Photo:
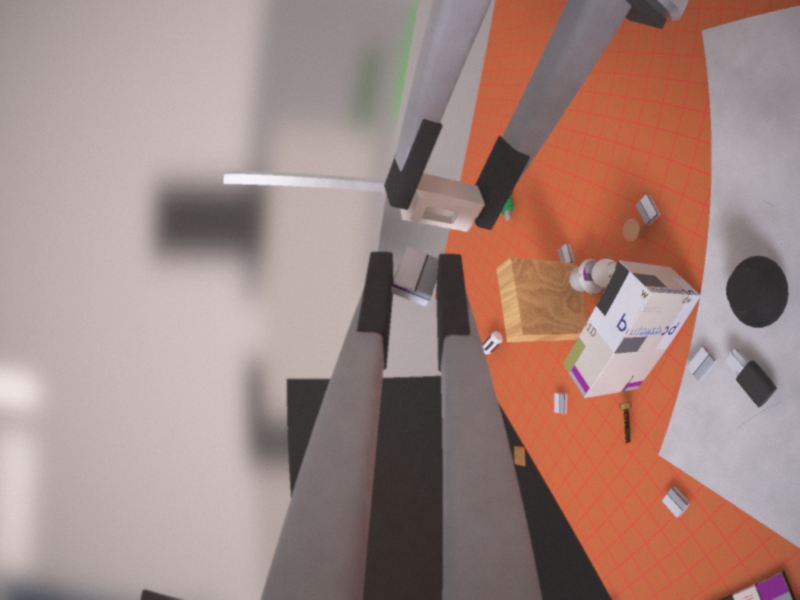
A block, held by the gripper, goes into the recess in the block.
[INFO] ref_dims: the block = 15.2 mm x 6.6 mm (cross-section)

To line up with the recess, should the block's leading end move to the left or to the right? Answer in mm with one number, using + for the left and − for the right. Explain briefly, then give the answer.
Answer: Leading end at (422, 257), recess at (440, 215)
Gap along the axis ≈ 23.0 mm
Pushed straight in, it lands at (415, 219)
Its miss has a component of 25.3 px to the left
Scale that way ≈ 2.27 px/mm
Offset = 25.3 / 2.27 = 11.1 mm
So: -11.1

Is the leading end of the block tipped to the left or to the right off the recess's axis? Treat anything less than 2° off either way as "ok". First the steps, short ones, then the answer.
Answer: Leading end at (422, 257)
20 mm back along its center line: (410, 292)
If it were straight, that would be at (430, 298)
The difference has a component of 18.3 px to the left
At about 2.71 px/mm, that's 18.3 / 2.71 = 6.8 mm
Its tail end leans asin(6.8 / 20) = 20° that way, so its leading end points to the right
So: Right

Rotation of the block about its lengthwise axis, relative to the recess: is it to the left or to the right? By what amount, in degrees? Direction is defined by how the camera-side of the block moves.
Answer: Left, 4°

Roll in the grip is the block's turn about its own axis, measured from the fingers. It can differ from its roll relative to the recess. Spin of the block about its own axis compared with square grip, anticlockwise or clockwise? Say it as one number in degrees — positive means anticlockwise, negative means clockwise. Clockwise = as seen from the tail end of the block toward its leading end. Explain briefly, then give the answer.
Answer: Across its leading end, its midline runs from (406, 251) to (439, 264)
Square in the fingers, that would run from (406, 254) to (440, 261)
So it's rolled about 15° clockwise
So: -15

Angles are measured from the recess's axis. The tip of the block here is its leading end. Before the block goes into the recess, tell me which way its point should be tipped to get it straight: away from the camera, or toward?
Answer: Toward

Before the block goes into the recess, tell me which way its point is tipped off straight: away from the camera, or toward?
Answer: Away
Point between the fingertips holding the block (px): (415, 272)
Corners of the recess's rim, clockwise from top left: (426, 206), (459, 213), (453, 224), (420, 218)
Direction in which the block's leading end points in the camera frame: [0.27, -0.71, 0.65]
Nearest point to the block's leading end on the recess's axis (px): (450, 253)
